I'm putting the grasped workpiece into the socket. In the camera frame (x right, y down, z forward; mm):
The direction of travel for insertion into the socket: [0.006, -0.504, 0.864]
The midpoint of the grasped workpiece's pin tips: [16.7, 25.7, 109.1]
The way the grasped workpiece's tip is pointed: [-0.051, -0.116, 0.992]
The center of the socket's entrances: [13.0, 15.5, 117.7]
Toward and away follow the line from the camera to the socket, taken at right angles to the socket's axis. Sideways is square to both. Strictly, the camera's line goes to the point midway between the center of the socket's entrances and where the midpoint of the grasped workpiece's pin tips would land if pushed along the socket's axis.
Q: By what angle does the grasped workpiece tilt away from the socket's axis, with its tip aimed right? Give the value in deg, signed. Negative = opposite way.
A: -8

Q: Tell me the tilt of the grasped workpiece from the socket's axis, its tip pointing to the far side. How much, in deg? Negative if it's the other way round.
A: 23

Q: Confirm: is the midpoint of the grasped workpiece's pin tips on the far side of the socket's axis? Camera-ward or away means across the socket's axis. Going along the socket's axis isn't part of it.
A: yes

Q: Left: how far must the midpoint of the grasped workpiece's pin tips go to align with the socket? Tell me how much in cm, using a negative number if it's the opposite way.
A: 0.29
